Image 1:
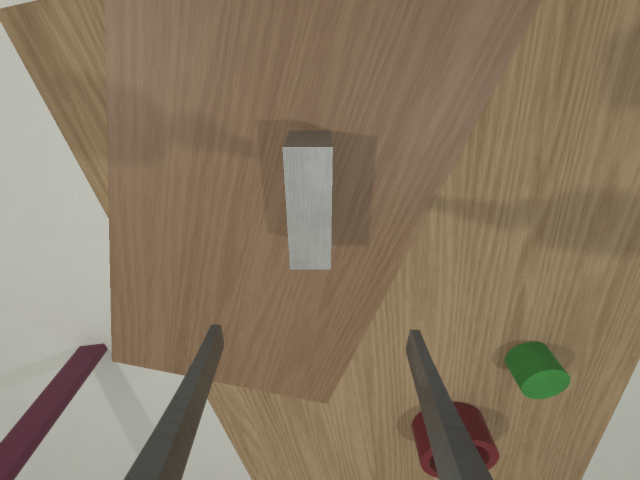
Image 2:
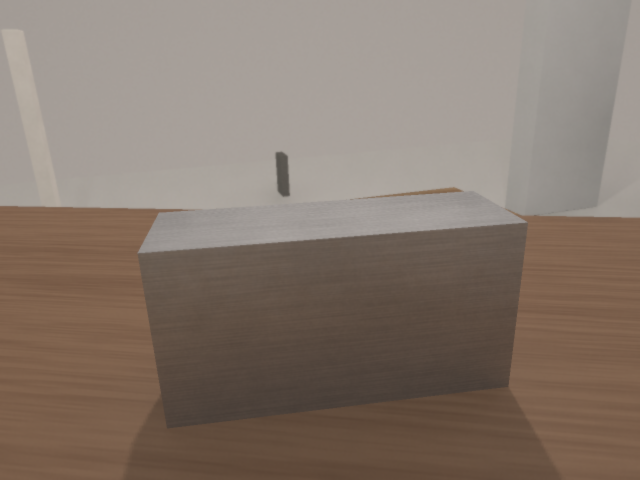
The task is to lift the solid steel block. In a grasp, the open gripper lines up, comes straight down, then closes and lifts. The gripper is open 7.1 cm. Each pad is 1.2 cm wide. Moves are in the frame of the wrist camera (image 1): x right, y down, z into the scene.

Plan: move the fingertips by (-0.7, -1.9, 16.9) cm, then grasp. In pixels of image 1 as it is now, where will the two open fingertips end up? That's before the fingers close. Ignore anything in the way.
(271, 258) and (349, 260)

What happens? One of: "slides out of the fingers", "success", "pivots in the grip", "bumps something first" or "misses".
misses
